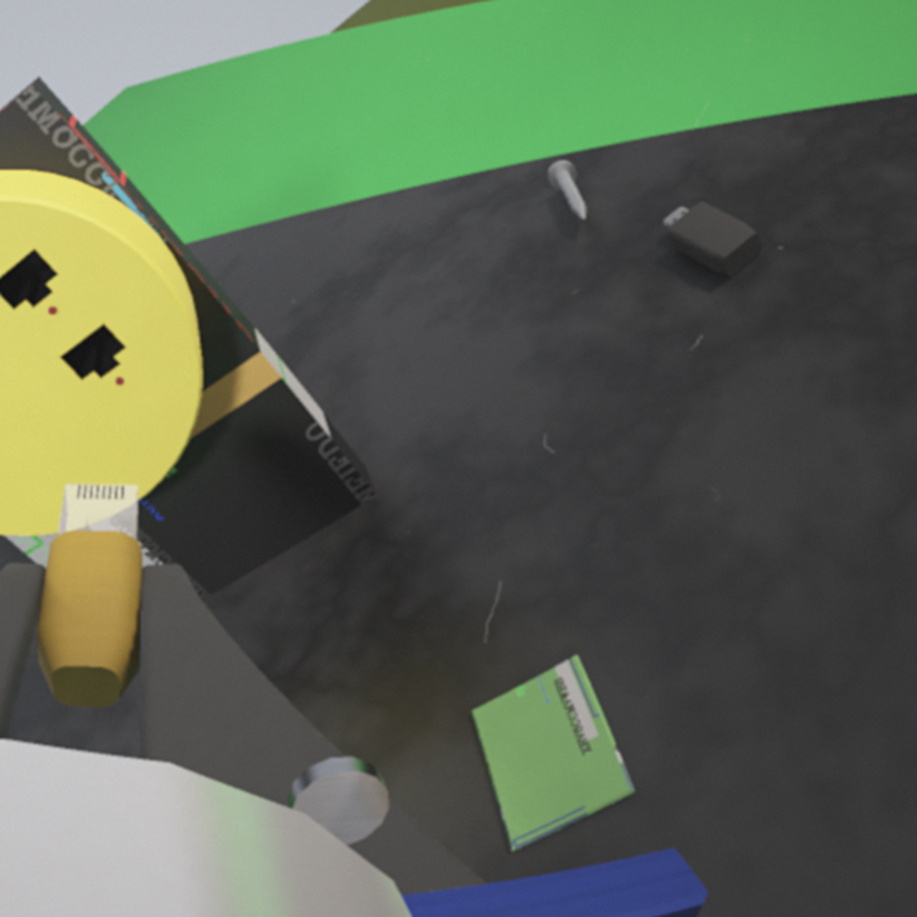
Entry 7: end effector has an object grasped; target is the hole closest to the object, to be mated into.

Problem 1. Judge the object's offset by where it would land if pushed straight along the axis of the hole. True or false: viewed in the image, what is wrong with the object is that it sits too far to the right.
True
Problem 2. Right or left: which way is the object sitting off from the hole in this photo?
right
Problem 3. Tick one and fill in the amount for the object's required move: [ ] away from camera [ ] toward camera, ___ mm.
Toward camera, 4 mm
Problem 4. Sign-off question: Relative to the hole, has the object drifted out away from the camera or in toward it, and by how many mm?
Out away from the camera, 4 mm
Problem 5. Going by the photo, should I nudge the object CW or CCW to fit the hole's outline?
Nudge it 39° CCW.
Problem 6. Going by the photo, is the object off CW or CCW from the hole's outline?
It's off 39° CW.
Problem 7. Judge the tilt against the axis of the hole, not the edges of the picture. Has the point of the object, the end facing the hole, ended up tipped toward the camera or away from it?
Toward the camera
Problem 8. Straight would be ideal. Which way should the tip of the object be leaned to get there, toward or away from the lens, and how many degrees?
Away from the lens, 2°
